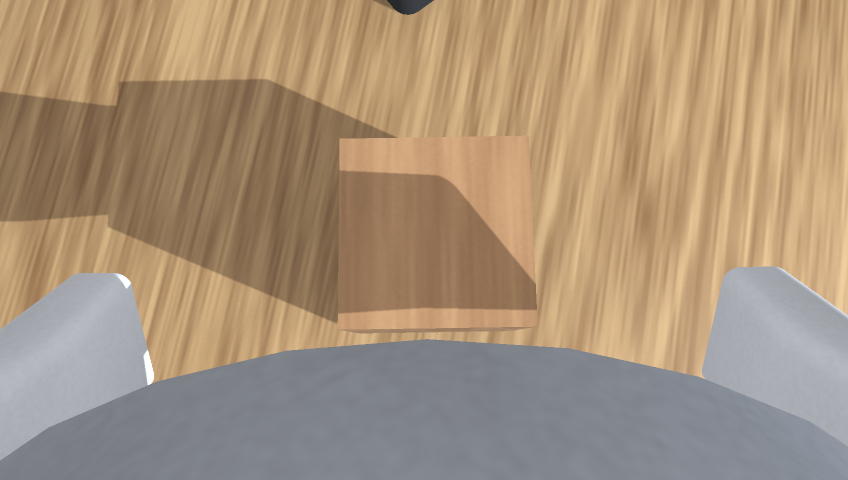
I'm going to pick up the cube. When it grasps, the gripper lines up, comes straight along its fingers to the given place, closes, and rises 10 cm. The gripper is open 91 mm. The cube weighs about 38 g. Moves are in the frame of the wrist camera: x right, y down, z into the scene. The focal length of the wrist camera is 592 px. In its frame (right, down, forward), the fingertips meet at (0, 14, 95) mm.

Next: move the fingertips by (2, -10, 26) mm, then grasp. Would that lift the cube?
Yes

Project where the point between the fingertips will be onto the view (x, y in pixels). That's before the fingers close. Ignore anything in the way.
(434, 258)

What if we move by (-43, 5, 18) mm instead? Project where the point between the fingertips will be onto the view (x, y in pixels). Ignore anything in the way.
(202, 340)
